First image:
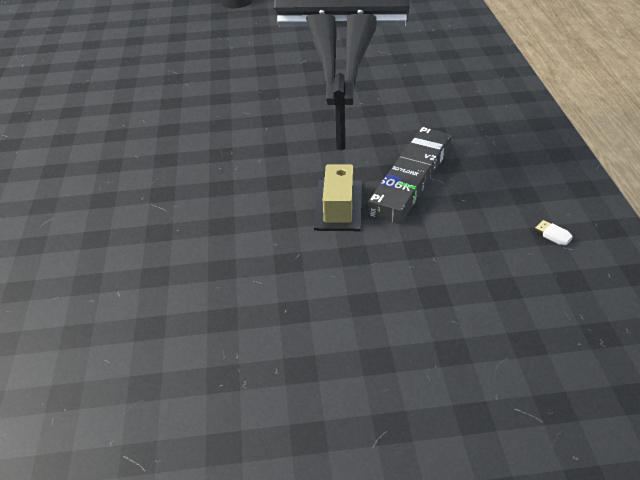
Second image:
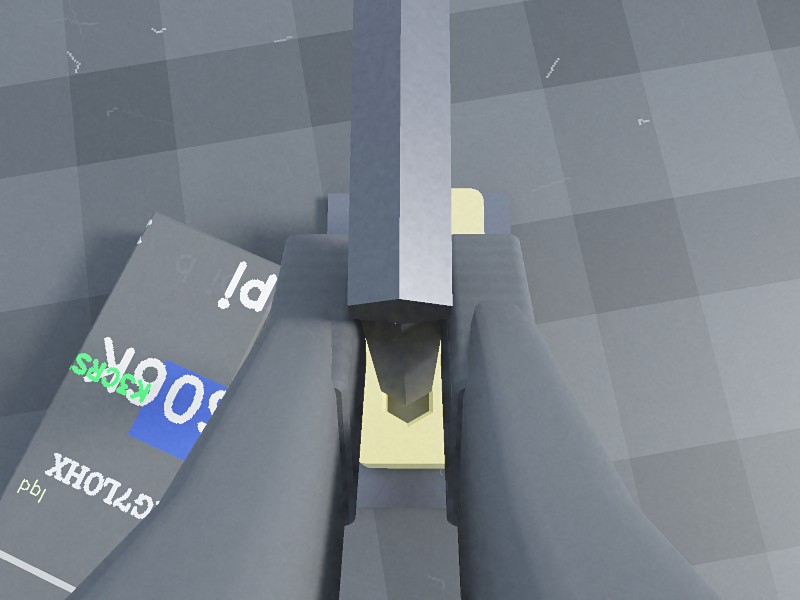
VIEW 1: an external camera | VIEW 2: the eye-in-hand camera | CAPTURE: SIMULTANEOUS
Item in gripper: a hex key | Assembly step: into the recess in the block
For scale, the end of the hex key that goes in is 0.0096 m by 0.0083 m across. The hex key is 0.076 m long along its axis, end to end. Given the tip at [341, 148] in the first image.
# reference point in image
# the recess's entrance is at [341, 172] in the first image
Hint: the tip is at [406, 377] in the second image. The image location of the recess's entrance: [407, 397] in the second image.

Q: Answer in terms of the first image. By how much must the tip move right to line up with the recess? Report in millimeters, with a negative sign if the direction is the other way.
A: 0
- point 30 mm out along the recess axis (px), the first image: [340, 146]
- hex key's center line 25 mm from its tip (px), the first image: [340, 125]
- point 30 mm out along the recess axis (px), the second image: [406, 376]
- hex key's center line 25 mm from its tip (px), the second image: [405, 351]
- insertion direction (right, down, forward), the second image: [0.01, 0.23, 0.97]
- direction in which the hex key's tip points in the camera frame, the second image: [0.01, 0.23, 0.97]
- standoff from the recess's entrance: 28 mm
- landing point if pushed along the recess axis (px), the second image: [407, 397]
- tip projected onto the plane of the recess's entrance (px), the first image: [341, 172]
